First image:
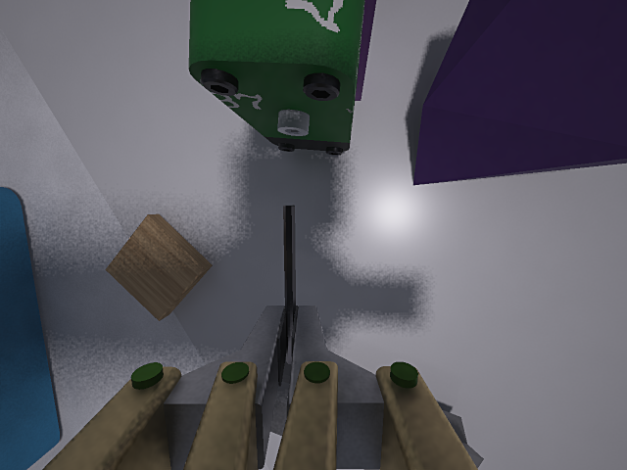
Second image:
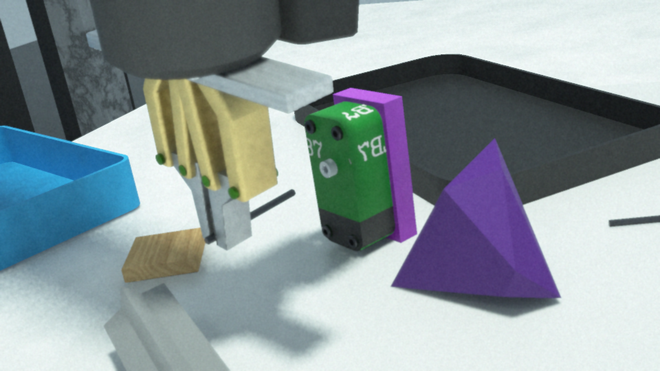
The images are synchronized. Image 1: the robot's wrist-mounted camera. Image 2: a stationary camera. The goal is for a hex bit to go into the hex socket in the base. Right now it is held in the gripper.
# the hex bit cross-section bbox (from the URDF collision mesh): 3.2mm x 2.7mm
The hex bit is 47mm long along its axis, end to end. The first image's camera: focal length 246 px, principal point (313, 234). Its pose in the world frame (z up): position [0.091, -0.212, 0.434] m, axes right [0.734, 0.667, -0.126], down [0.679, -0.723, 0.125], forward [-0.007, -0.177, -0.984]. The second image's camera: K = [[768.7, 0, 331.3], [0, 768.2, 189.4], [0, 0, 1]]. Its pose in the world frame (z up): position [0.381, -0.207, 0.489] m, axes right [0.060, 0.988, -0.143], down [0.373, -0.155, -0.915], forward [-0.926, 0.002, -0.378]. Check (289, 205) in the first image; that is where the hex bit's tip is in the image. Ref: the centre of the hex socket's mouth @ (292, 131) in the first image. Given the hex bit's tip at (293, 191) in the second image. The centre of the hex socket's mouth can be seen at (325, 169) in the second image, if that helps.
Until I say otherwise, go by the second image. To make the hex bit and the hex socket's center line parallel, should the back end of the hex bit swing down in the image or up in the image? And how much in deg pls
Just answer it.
up, 5 degrees

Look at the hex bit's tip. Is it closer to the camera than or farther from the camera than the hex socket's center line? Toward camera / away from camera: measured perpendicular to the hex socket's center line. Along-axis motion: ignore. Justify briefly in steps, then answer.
The second image: tip at (293, 191), hex socket at (325, 169)
The first image: tip at (289, 205), hex socket at (292, 131)
Let g be the gap along the axis, d the offset away from the second image's camera, and s the offset downward in the second image
s ≈ 3.3 mm
In the second image it looks 15.8 mm out along the axis: 0.83 g + 0.56 d = 15.8
In the first image it looks 0.6 mm across the axis (right is positive): -0.78 d + 0.62 s = 0.6
Solving: g = 17.8 mm, d = 1.9 mm
So: farther

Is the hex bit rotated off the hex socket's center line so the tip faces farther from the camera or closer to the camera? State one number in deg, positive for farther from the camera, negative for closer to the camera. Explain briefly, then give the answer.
If it were straight, the hex bit would be seen about 59° from end-on
It's seen about 56° from end-on
Its back end leans 59 - 56 = 3° closer to the camera, so its tip points farther from the camera
So: 3

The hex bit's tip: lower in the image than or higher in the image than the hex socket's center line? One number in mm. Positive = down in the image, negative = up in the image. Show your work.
Tip at (293, 191), hex socket at (325, 169)
Gap along the axis ≈ 17.8 mm
Pushed straight in, it lands at (325, 177)
Its miss has a component of 7.5 px down in the image
Scale that way ≈ 2.31 px/mm
Offset = 7.5 / 2.31 = 3.2 mm
So: 3.2
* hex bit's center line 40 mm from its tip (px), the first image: (291, 341)
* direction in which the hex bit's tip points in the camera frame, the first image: [0.00, -0.99, -0.17]
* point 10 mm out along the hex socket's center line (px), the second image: (307, 177)
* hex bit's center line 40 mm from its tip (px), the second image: (219, 233)
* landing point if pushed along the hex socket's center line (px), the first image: (294, 135)
